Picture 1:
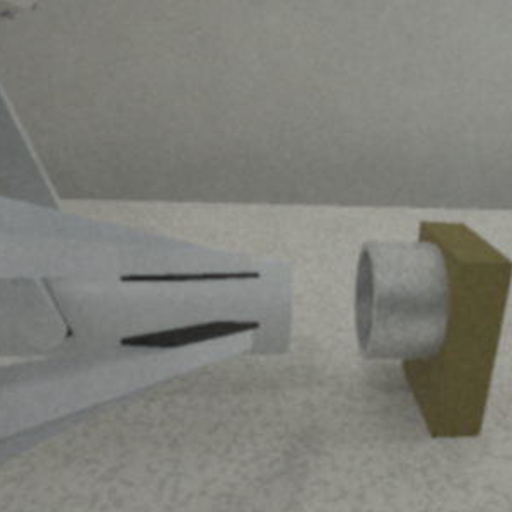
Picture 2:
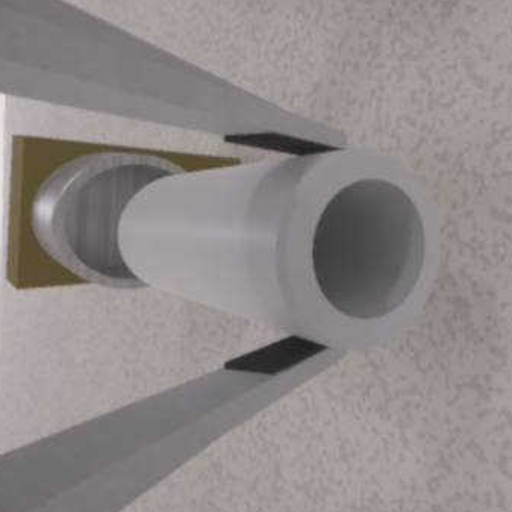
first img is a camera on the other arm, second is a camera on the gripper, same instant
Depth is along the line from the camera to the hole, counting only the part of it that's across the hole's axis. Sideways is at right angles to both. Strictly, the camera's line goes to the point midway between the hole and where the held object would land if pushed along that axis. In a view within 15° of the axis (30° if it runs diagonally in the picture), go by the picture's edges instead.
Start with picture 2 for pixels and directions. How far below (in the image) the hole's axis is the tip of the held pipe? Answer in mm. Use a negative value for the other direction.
-1.4

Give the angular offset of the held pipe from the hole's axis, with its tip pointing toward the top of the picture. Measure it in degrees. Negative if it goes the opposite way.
-4

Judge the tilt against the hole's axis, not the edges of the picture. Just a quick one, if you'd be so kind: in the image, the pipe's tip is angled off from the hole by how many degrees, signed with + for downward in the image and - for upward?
+4°

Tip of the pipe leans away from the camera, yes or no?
Yes

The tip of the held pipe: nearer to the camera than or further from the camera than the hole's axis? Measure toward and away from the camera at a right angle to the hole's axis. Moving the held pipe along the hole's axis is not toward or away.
Further

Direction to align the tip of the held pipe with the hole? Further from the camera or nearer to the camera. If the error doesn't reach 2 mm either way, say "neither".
Nearer

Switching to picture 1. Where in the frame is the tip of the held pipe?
[285, 307]

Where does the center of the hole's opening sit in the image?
[363, 299]

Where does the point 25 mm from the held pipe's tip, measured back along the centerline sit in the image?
[214, 305]

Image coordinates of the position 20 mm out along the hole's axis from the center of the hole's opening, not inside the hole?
[310, 298]

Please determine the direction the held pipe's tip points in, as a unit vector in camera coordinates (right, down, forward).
[0.95, 0.05, 0.30]

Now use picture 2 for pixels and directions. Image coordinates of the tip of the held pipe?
[189, 233]

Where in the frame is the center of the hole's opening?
[139, 222]

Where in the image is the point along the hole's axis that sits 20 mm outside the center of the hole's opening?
[163, 229]

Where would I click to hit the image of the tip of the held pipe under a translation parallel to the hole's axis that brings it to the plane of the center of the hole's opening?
[152, 221]

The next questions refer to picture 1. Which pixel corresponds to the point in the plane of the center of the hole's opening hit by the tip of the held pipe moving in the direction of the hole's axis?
[362, 308]
